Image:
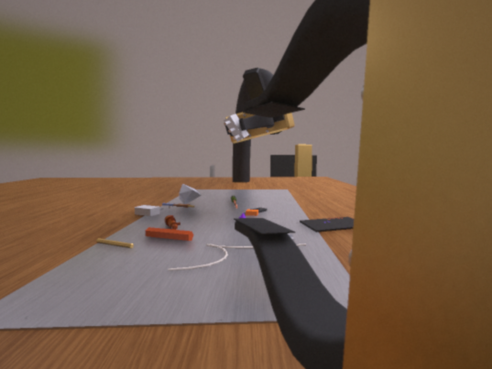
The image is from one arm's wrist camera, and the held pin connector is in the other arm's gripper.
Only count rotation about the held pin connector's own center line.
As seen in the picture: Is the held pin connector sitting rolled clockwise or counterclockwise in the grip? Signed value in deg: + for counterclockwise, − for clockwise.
17
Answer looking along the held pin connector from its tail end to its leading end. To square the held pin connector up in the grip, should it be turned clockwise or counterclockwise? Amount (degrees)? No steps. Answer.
17 degrees counterclockwise
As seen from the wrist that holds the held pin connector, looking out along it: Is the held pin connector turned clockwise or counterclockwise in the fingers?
Clockwise
